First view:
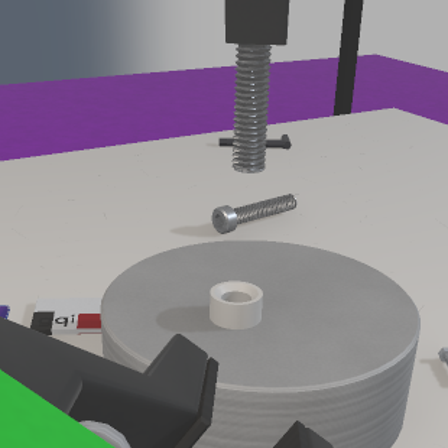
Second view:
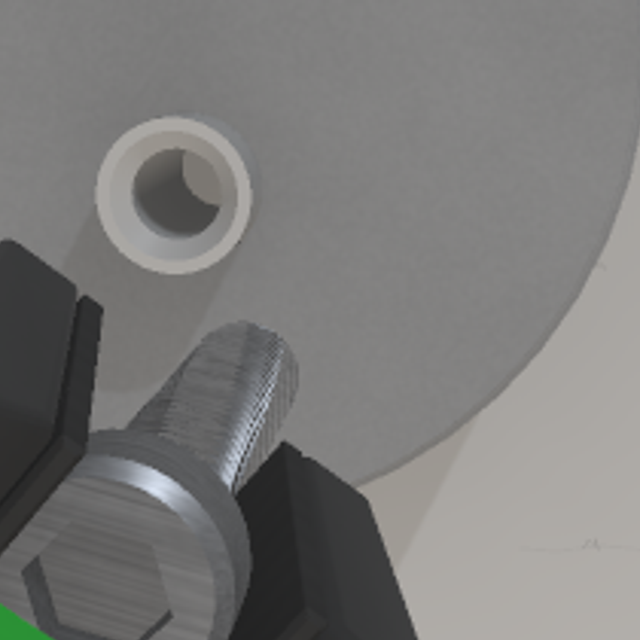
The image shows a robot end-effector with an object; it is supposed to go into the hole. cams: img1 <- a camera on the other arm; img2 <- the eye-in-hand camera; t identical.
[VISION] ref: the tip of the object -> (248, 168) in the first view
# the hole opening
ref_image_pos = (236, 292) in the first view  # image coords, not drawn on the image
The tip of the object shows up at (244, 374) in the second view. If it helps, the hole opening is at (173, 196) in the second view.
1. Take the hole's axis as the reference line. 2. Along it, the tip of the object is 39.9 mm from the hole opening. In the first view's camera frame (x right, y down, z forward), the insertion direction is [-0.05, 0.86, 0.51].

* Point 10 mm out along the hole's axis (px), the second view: (152, 209)
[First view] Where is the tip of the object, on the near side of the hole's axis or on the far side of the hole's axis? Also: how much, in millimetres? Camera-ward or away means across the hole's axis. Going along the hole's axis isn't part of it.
14.7 mm to the near side
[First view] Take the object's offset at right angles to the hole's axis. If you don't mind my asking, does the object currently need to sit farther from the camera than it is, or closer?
farther
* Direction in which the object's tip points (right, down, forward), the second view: [0.17, -0.15, 0.97]
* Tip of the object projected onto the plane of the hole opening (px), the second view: (306, 283)
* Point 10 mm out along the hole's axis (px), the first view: (237, 259)
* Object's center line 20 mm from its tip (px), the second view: (196, 445)
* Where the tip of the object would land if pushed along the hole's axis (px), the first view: (241, 318)
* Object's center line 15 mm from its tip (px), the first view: (251, 102)
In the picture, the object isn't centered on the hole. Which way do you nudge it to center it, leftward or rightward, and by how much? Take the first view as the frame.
Leftward, 1.7 mm
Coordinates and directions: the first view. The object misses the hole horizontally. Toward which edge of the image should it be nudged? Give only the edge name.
left
